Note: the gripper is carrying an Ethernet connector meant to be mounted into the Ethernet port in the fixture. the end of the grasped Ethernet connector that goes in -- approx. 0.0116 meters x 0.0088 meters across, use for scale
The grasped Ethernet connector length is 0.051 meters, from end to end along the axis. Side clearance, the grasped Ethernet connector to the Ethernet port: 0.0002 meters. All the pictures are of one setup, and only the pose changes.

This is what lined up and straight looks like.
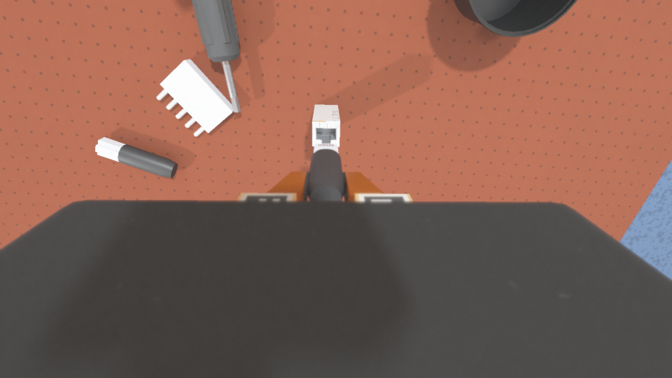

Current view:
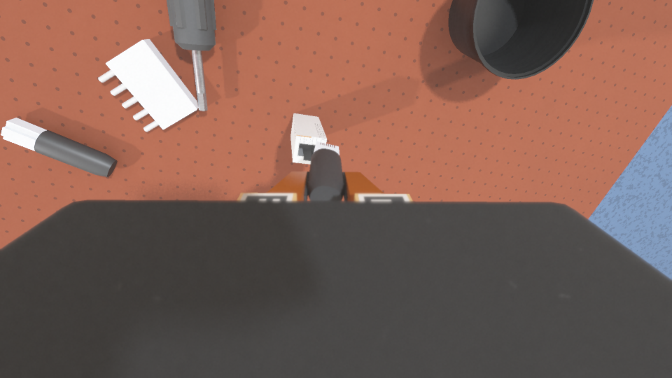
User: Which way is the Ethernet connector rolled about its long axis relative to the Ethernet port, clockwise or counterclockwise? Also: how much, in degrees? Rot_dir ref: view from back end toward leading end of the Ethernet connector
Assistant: clockwise, 3.9°
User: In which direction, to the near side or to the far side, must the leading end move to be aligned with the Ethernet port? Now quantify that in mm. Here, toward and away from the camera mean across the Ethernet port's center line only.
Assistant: far side, 0.8 mm
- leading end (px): (326, 149)
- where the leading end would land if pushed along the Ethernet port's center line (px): (324, 145)

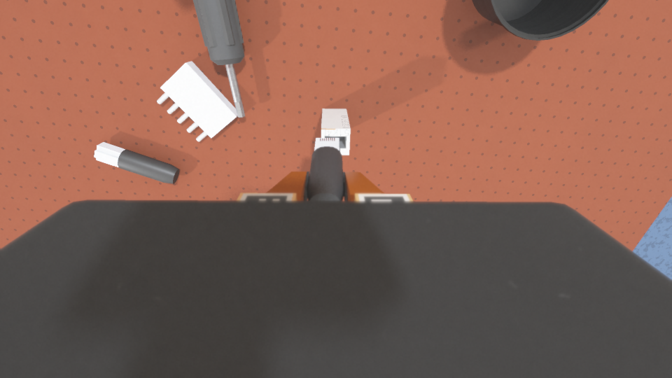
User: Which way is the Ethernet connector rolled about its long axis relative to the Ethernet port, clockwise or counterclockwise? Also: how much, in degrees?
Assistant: counterclockwise, 1.9°
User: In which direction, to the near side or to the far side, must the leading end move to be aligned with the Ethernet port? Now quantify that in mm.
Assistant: far side, 5.2 mm
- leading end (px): (327, 143)
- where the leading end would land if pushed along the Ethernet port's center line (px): (327, 133)

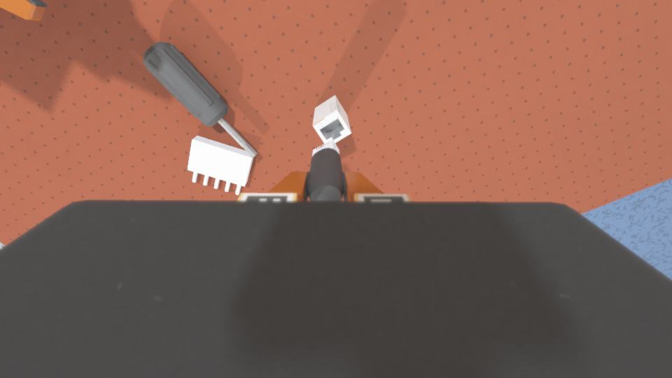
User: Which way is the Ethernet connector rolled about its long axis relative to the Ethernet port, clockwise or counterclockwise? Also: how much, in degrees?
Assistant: clockwise, 2.4°
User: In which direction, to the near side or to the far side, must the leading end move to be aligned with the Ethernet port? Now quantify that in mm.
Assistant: near side, 5.0 mm
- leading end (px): (326, 149)
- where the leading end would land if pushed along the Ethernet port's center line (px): (326, 138)

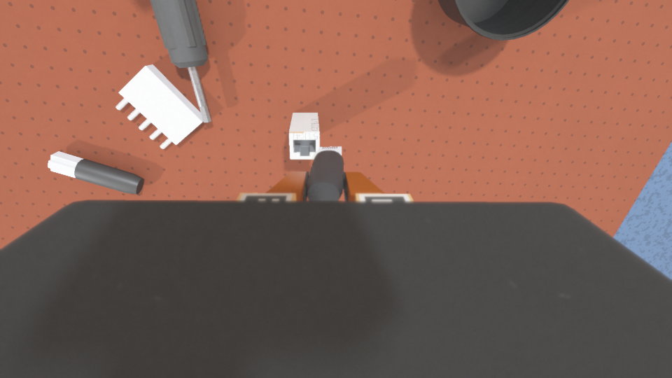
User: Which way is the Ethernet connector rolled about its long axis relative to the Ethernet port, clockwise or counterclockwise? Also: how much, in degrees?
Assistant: counterclockwise, 2.6°
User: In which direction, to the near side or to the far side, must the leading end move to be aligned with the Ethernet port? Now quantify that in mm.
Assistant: near side, 0.9 mm
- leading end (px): (330, 152)
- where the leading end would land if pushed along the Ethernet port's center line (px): (329, 146)

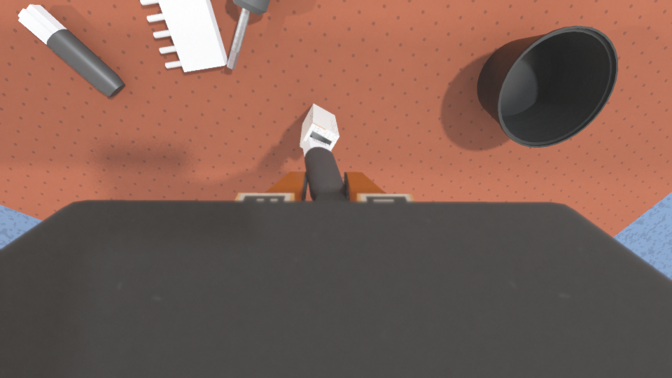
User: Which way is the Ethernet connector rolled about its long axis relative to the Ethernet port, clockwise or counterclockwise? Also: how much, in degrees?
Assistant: counterclockwise, 3.0°
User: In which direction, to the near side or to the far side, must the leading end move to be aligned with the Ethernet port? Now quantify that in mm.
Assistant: far side, 1.6 mm
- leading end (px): (315, 146)
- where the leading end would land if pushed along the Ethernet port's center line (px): (315, 139)

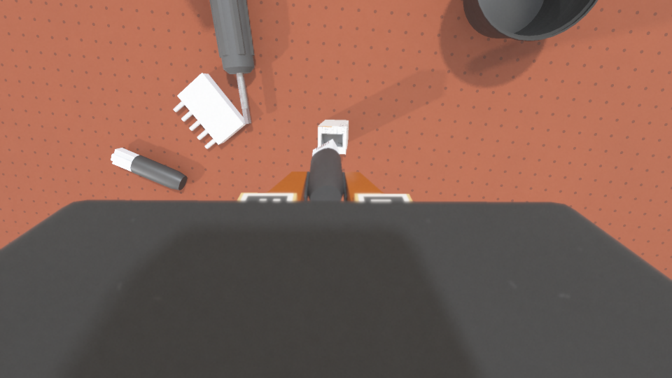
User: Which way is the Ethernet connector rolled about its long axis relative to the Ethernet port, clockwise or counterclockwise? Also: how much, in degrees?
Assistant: counterclockwise, 30.8°
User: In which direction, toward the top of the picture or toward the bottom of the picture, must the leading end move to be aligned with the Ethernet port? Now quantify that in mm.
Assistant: up, 2.2 mm
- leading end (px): (326, 149)
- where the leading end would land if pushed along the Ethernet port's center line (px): (329, 144)
